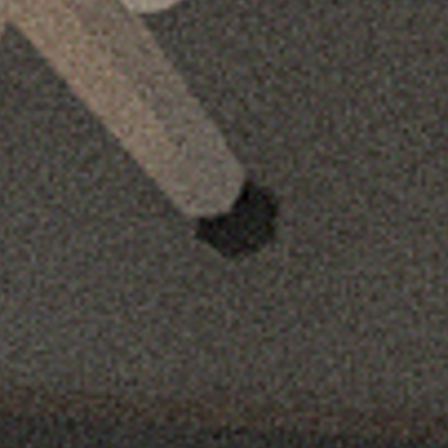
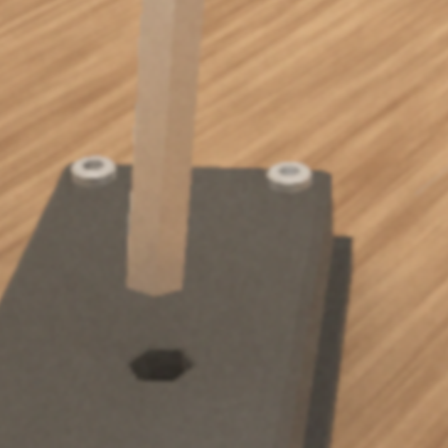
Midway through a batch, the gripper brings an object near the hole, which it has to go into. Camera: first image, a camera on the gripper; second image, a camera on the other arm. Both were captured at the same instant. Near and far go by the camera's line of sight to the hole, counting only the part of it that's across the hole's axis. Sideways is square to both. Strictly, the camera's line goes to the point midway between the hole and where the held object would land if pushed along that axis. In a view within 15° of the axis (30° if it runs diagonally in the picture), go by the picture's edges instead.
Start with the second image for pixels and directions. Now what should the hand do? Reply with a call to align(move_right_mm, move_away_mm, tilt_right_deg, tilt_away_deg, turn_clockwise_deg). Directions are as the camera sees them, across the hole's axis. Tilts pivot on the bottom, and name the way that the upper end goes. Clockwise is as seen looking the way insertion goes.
align(0.0, 1.4, -7, 1, -19)
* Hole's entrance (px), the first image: (237, 216)
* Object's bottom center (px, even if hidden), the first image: (205, 180)
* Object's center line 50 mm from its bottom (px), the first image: (101, 46)
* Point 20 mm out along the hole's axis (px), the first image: (210, 147)
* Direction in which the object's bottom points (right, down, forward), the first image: [0.01, 0.27, 0.96]
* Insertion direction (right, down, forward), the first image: [0.00, 0.38, 0.92]
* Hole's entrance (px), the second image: (160, 363)
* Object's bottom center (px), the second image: (153, 282)
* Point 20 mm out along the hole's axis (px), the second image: (148, 207)
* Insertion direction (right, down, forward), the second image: [0.00, 0.85, 0.52]
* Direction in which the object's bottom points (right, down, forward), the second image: [-0.13, 0.84, 0.52]
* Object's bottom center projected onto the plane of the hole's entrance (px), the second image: (160, 369)
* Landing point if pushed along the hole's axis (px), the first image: (221, 219)
